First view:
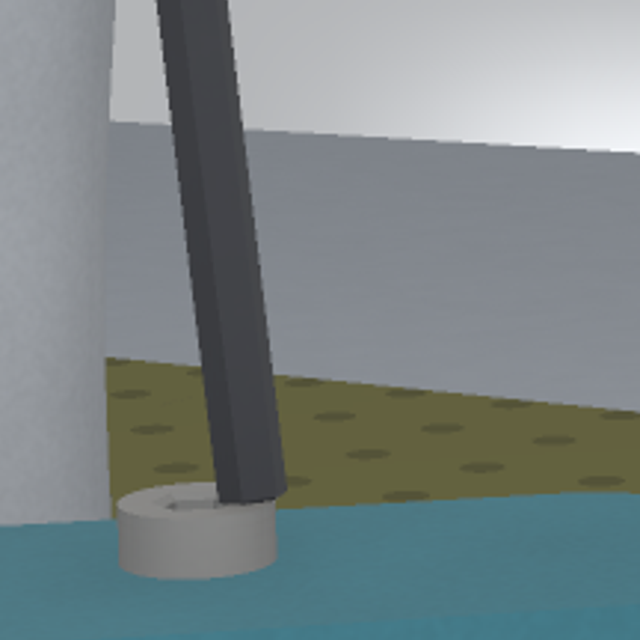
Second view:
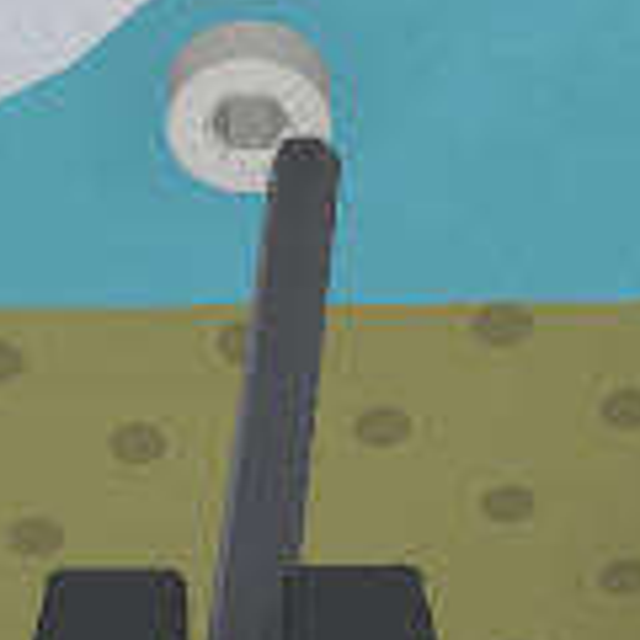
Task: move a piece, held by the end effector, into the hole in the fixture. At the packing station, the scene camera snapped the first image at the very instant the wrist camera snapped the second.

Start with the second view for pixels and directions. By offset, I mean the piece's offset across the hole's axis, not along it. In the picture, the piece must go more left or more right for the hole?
More left
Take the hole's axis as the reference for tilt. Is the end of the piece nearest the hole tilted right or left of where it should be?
right
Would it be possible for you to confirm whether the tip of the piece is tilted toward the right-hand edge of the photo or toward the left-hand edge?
It is tilted toward the right-hand edge.
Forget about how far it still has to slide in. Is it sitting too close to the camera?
No
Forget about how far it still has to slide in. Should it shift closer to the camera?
Yes
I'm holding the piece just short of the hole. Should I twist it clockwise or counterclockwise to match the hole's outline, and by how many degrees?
Clockwise, 9 degrees.
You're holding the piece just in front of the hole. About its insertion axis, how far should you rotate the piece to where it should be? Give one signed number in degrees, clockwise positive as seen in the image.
+9°
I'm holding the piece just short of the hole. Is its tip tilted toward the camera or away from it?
Away from the camera.
